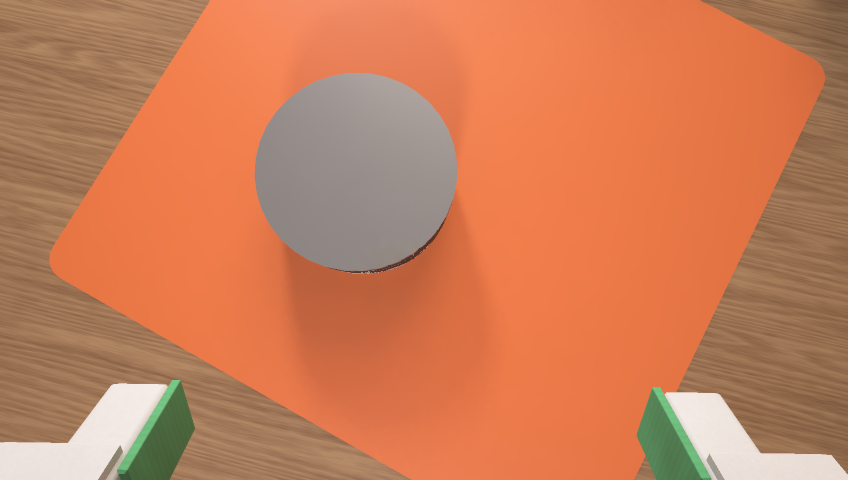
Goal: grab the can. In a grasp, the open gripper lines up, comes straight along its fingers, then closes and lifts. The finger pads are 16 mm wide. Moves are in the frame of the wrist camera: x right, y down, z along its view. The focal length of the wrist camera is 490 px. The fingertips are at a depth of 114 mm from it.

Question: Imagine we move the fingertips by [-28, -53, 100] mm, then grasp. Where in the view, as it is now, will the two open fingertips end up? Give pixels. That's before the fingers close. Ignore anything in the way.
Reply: [233, 205] and [476, 209]

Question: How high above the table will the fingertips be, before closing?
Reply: 25 mm

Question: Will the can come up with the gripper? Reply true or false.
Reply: true

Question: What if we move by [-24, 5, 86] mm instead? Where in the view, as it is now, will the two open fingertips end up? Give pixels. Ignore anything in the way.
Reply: [231, 345] and [491, 349]
